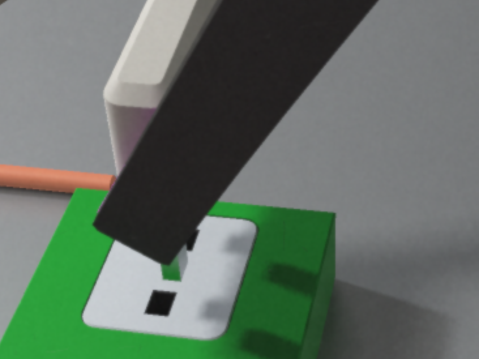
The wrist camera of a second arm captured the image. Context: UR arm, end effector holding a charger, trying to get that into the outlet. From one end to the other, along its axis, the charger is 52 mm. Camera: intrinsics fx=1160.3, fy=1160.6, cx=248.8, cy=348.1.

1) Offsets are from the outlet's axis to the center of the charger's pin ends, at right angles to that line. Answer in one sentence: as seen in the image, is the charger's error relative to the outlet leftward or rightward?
Its error is rightward.
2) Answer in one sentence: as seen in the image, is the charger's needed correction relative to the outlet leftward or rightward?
Its needed correction is leftward.
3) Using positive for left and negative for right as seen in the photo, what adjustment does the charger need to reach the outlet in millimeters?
+4.2 mm
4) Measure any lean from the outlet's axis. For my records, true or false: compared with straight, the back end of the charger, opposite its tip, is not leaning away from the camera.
True
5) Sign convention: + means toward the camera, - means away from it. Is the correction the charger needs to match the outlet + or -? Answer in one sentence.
The correction is -.
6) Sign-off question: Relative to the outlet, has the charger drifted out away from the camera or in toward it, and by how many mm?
In toward the camera, 3.7 mm
